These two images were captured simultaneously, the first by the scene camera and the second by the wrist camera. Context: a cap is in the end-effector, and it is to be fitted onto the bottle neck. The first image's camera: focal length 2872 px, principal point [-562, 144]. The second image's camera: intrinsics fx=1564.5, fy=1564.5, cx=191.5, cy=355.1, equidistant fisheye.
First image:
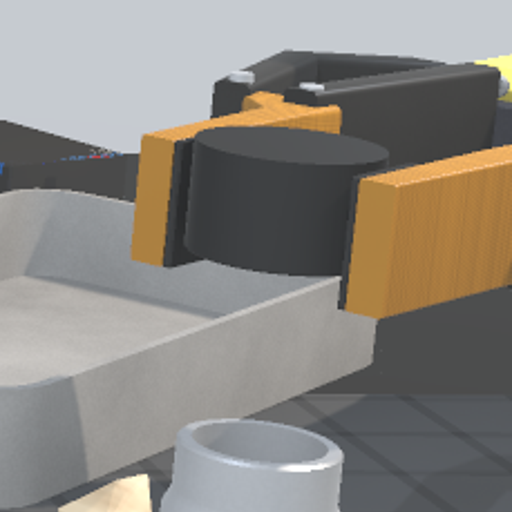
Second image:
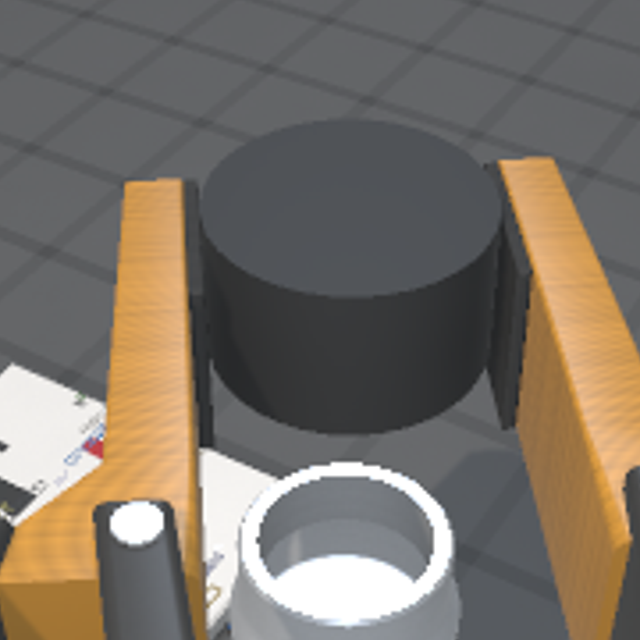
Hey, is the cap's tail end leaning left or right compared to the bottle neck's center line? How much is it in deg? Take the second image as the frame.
0°
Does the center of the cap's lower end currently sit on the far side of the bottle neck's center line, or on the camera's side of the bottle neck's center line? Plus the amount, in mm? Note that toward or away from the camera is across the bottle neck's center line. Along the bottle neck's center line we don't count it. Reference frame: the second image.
0.0 mm
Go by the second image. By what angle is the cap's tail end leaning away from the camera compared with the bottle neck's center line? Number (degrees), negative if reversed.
0
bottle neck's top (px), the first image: [259, 442]
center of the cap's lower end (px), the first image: [279, 253]
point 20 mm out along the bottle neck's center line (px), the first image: [271, 333]
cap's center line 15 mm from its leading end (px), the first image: [288, 169]
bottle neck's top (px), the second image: [346, 538]
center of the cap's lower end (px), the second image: [348, 338]
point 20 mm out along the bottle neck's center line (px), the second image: [347, 428]
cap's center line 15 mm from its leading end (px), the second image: [350, 234]
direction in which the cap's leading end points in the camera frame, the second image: [0.06, 0.75, 0.66]
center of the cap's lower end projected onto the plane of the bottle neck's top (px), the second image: [345, 538]
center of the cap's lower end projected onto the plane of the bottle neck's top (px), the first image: [259, 442]
